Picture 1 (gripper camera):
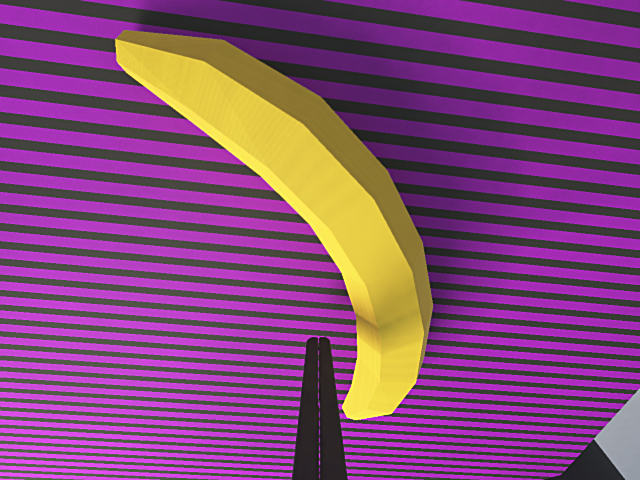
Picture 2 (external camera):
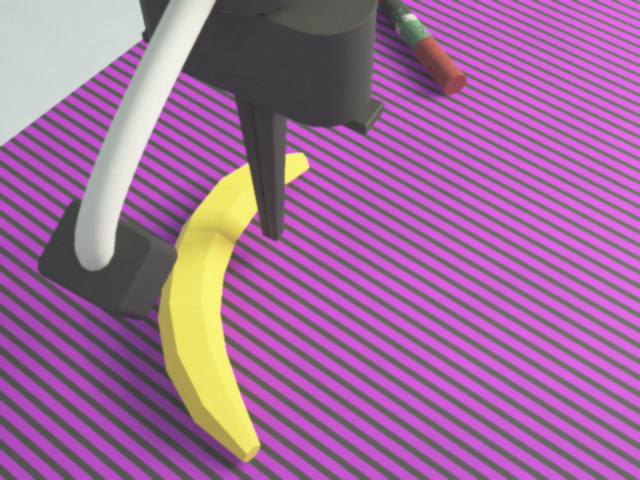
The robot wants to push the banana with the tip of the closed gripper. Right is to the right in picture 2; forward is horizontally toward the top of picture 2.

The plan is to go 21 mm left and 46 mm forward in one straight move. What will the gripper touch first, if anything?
The banana
